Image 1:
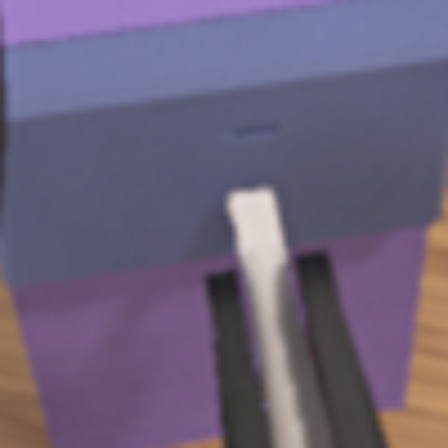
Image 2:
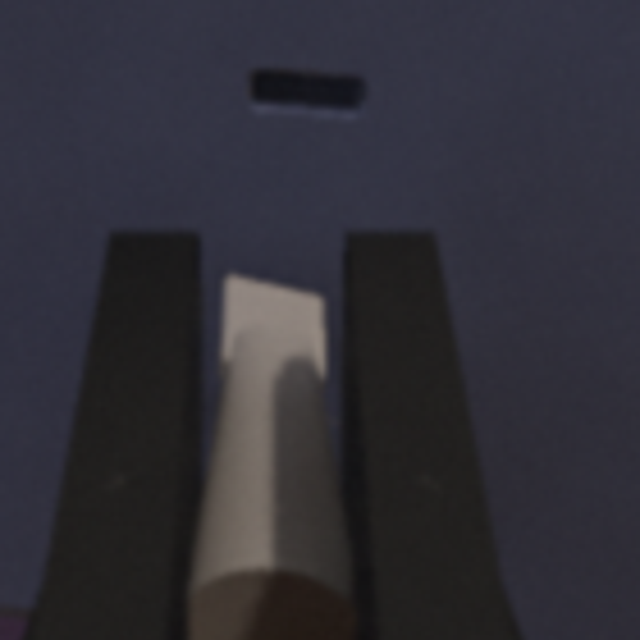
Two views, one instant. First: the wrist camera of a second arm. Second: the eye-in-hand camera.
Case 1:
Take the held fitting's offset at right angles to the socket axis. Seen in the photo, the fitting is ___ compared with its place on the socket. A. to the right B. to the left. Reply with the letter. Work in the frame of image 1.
B
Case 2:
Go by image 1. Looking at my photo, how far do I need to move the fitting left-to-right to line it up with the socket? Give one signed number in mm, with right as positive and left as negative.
+1.8 mm
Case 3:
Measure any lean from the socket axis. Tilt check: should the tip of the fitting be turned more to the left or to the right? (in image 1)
right
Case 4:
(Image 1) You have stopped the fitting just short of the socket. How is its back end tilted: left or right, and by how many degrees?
Right, 2°
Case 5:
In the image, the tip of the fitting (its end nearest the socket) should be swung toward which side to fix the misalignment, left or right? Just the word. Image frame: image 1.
right
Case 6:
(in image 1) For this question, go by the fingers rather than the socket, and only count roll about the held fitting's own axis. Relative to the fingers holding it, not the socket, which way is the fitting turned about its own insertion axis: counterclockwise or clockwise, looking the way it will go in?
Clockwise
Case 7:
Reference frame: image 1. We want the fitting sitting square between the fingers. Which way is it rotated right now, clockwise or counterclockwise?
Right now it's rotated clockwise, by 15°.
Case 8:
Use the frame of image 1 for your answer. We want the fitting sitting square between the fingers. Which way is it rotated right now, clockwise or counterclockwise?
Right now it's rotated clockwise, by 15°.
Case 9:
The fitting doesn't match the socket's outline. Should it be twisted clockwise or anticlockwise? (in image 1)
anticlockwise
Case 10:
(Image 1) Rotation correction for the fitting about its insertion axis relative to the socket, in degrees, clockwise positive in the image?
-11
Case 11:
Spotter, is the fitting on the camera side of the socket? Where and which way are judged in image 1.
No
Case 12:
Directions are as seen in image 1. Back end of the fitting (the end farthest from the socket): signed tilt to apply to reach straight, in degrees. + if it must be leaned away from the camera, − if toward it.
-3°
